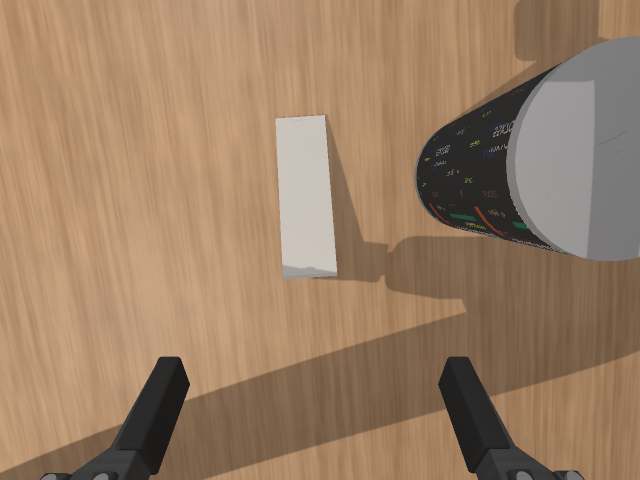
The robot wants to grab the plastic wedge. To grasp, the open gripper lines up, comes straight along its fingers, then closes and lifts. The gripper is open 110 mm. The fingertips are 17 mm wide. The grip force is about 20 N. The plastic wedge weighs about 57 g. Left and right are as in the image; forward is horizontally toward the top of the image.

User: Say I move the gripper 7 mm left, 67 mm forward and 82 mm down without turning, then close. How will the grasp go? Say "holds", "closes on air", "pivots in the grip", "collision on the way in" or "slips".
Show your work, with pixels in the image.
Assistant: Open fingertips: (220, 207) and (388, 208)
Their height above the table: 10 mm
Way in: clear.
The fingers overlap it by 25 mm from their tips.
Width at the pads: 33 mm
Once gripped, the pads press on it head-on.
Weight: about 57 g
Center of mass: (306, 215)
The pads can hold that.
Answer: holds

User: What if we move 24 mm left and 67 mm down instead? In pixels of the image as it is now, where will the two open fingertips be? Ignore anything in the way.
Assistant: (191, 313) and (364, 313)

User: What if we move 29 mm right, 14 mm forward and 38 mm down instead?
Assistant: (266, 308) and (468, 308)
